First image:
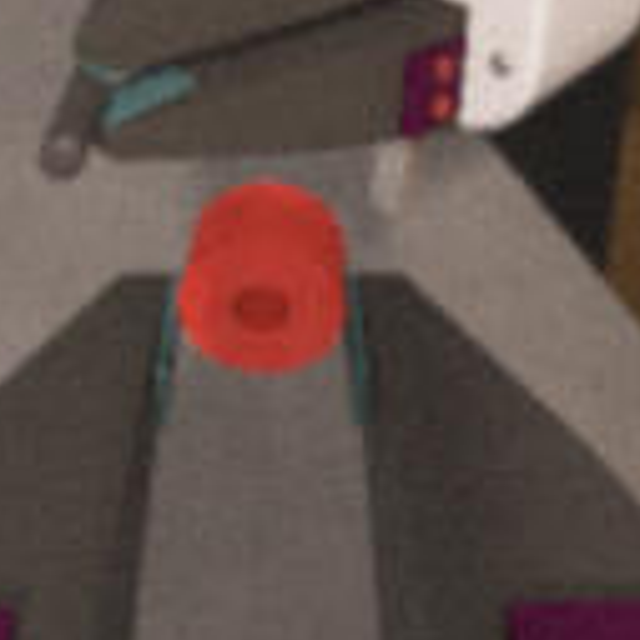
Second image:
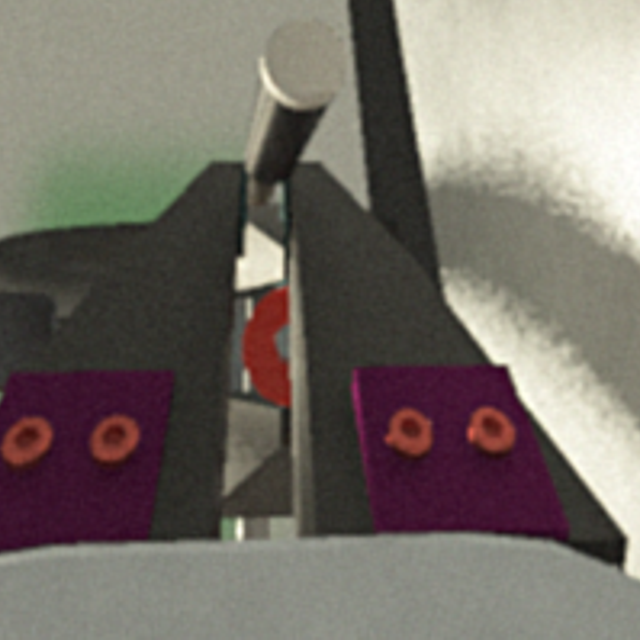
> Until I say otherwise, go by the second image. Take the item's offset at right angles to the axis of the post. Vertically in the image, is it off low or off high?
Low
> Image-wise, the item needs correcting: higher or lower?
Higher
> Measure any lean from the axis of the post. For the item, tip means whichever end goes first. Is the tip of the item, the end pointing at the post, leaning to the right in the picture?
No
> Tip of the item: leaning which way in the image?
Left
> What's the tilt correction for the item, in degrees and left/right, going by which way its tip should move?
7° right
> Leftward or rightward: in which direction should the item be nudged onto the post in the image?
Leftward
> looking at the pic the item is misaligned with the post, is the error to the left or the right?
to the right
